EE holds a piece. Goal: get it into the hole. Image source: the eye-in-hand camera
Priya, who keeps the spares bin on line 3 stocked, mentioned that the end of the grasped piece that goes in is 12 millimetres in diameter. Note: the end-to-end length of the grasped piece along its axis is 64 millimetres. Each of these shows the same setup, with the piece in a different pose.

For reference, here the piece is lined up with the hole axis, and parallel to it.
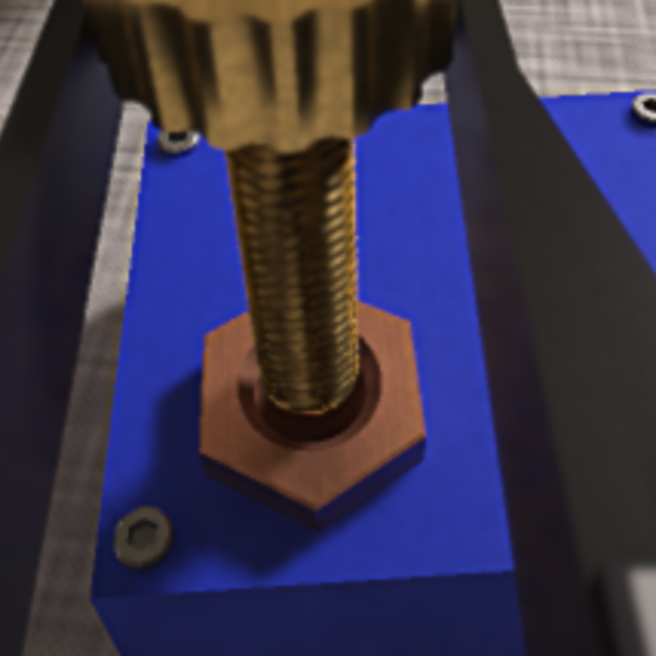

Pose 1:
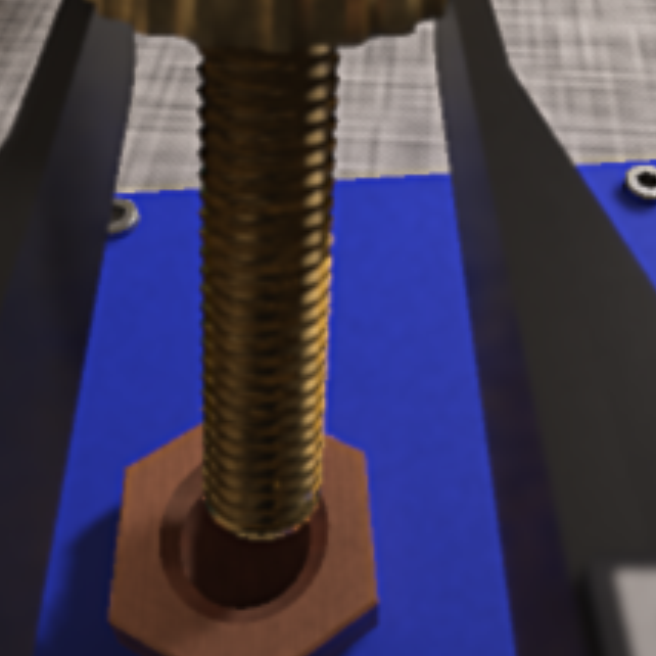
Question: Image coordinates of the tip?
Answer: (262, 492)
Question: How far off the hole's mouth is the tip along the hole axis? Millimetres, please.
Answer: 4.2 mm

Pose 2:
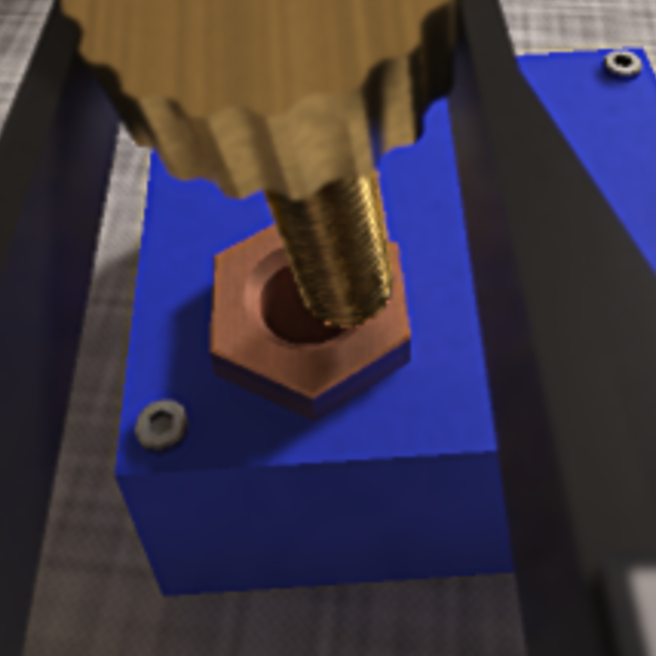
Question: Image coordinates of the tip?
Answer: (347, 283)
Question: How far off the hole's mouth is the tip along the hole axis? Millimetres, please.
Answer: 6.5 mm

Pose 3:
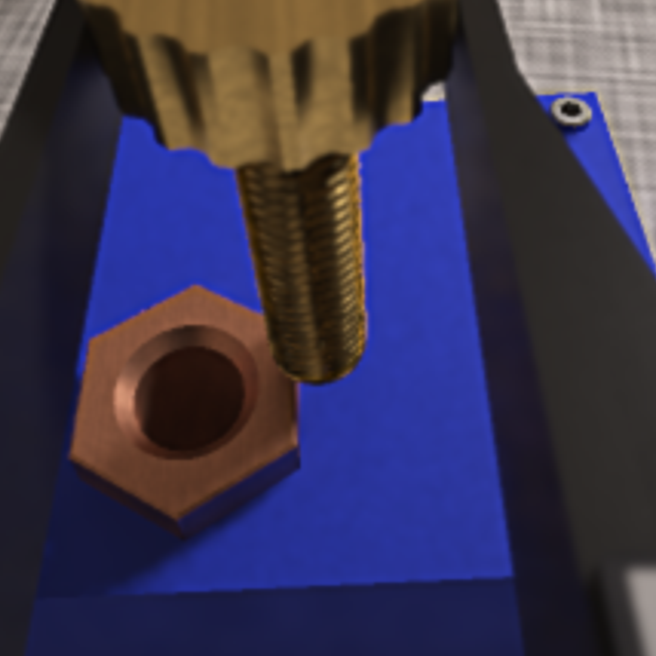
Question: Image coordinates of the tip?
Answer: (318, 341)
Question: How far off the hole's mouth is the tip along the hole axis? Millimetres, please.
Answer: 2.1 mm
